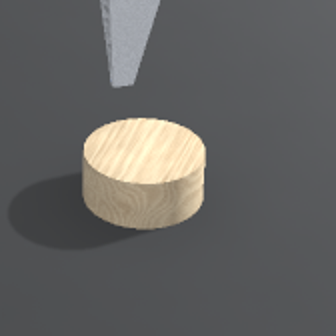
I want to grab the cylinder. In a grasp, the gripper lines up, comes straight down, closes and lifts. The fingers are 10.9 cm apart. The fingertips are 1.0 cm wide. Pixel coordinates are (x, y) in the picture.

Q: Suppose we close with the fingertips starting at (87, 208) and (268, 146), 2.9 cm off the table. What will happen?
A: The fingers miss it, and close on air.
